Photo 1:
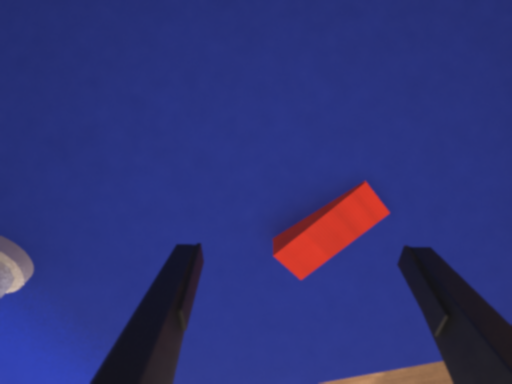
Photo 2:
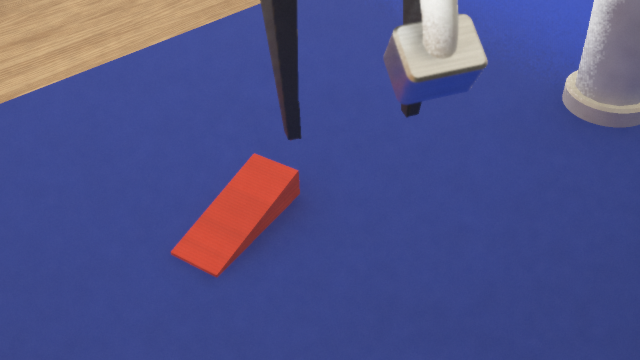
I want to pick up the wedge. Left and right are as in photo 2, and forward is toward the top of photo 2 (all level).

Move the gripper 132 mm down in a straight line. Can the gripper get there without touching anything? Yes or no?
Yes
